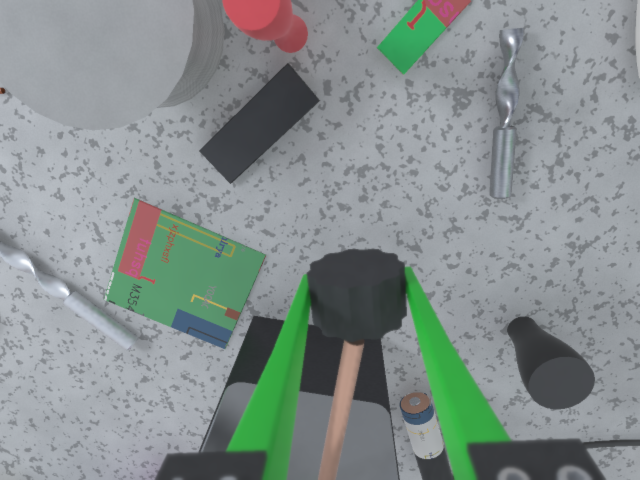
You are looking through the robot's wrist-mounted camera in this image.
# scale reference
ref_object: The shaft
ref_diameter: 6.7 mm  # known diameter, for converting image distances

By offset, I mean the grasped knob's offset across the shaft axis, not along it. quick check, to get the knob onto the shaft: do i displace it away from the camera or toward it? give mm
toward the camera, 4.1 mm

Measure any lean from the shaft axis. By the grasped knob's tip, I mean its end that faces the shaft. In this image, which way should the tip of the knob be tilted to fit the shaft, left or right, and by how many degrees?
Left, 14 degrees

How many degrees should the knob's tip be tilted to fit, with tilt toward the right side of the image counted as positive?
-14°
